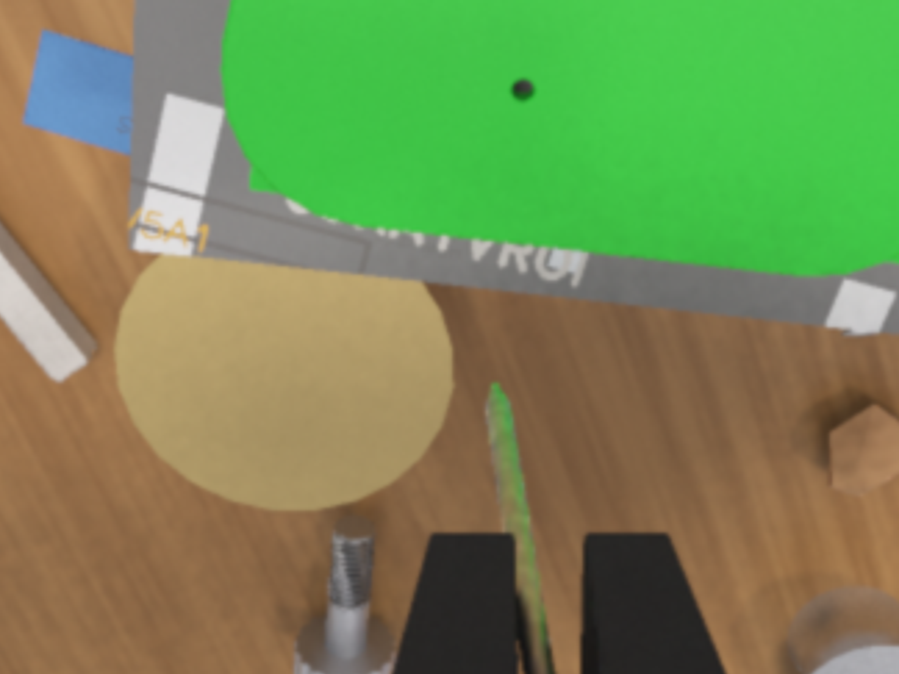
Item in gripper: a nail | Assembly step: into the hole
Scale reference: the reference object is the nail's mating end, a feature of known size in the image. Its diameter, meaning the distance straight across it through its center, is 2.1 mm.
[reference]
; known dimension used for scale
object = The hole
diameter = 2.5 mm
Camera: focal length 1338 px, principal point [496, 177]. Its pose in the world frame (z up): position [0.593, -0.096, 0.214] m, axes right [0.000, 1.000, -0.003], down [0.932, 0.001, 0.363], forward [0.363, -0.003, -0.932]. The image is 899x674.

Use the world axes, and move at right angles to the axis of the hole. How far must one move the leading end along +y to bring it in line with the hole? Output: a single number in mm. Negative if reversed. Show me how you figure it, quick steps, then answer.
Move right ≈ 3.2 mm, along [-0.02, 1.00, 0.00]
Move to the far side ≈ -12.5 mm, along [1.00, 0.02, 0.00]
y: 3.2 × 1.0 + -12.5 × 0.02 = 3.0 mm
=> 3.0

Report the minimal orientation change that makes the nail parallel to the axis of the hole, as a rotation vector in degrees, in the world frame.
[6, -7, 0]

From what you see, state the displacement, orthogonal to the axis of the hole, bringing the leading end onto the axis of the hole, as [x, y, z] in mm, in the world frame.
[-12.6, 3.0, 0.0]

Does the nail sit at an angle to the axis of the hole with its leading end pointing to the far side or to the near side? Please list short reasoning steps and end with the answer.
Leading end at [494, 383]
30 mm back along its center line: [537, 662]
If it were straight, that would be at [492, 622]
The difference has a component of 43.7 px to the far side
At about 12.57 px/mm, that's 43.7 / 12.57 = 3.5 mm
Its back end leans asin(3.5 / 30) = 7° that way, so its leading end points to the near side
=> Near side

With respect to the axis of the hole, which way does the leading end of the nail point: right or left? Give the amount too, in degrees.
Left, 5°

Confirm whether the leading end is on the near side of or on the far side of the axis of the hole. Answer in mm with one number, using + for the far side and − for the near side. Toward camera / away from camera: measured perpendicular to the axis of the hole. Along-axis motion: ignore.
12.5

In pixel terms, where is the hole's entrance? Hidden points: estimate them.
[523, 90]

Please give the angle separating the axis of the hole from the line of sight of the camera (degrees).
18°

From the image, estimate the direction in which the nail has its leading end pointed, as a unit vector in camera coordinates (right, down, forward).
[-0.09, -0.46, 0.88]

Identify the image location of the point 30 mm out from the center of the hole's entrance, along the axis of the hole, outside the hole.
[528, 192]

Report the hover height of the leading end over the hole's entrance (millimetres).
42.1 mm

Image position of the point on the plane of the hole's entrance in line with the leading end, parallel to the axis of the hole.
[496, 196]

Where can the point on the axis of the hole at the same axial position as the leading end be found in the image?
[531, 247]

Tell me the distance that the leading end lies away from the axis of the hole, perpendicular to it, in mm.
12.9 mm
